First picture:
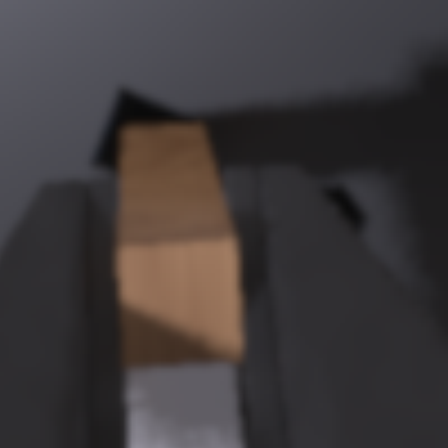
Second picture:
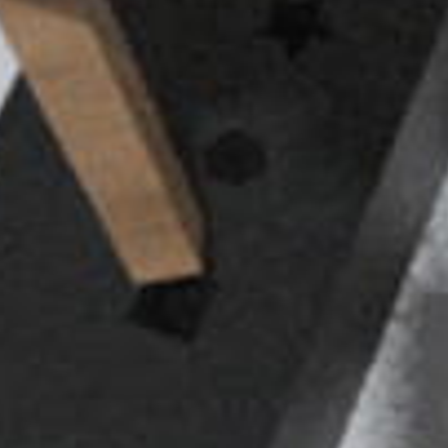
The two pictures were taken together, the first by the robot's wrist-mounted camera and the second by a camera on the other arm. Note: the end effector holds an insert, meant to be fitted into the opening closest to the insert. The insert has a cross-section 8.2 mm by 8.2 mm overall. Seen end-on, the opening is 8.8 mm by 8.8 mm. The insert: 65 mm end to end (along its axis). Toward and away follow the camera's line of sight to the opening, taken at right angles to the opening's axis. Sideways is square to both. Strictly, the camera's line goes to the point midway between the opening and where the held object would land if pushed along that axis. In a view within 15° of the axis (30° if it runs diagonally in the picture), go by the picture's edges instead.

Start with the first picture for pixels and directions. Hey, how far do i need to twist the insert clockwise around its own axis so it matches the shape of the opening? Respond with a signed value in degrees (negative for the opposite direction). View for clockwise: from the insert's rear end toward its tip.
25

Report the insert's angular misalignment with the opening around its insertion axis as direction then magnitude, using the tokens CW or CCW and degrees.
CCW 25

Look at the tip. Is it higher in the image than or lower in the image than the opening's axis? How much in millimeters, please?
Lower, 0.6 mm

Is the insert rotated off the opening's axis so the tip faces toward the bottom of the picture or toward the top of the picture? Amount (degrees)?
Down, 9°

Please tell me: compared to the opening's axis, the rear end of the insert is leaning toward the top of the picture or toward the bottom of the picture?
Up

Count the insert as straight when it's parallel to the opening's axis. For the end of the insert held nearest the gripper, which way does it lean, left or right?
right
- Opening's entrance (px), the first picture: [145, 143]
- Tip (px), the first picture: [164, 166]
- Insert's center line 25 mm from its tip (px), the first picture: [169, 207]
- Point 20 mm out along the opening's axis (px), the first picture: [106, 201]
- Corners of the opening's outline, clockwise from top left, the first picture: [121, 89], [197, 121], [168, 196], [93, 164]
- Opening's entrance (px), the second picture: [172, 299]
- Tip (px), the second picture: [168, 250]
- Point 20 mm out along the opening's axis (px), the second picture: [140, 214]
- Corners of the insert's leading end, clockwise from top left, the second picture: [136, 230], [201, 219], [201, 272], [135, 283]
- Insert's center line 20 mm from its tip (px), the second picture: [110, 128]
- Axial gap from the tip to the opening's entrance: 6.2 mm
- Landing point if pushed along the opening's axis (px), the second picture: [177, 275]
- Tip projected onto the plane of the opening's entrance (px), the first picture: [174, 149]
